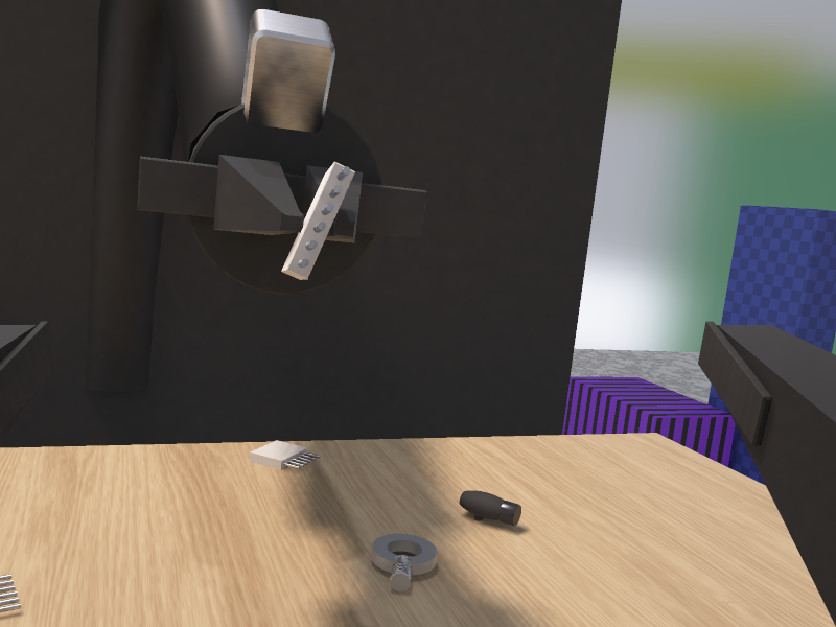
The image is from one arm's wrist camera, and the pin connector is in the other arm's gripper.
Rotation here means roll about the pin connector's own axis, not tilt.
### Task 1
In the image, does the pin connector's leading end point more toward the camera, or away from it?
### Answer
Toward
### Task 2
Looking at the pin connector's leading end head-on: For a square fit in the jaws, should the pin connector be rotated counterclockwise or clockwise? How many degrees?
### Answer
Counterclockwise, 20°
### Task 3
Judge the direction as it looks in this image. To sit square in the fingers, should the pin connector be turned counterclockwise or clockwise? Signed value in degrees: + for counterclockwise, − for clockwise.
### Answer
+20
